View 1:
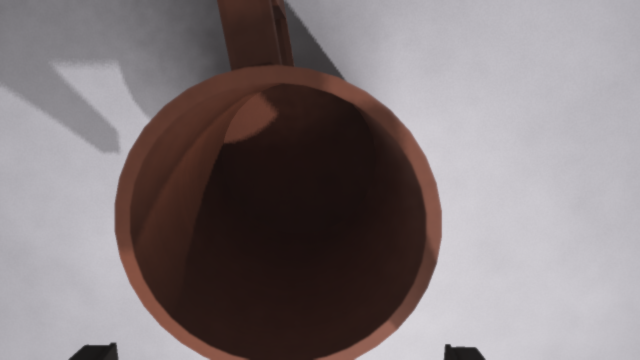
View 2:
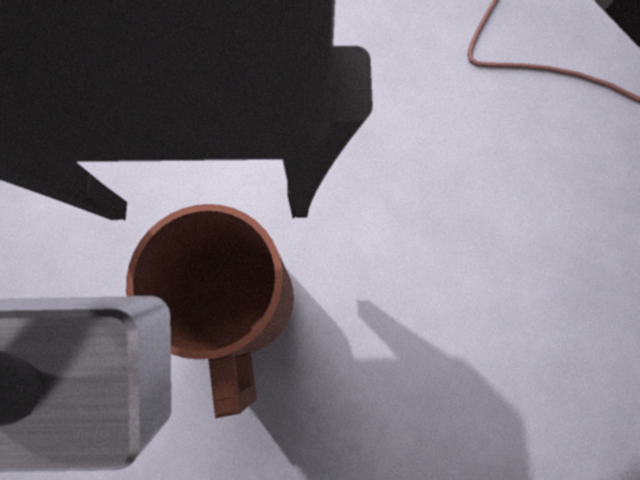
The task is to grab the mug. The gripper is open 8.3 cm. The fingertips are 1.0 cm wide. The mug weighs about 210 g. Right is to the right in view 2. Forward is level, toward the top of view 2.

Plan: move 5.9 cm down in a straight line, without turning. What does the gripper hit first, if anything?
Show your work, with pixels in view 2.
Path of the gripper's tip: (209, 210) to (232, 237)
Height above the table: 9.0 cm to 3.1 cm
Nothing is in the way.
Answer: Nothing
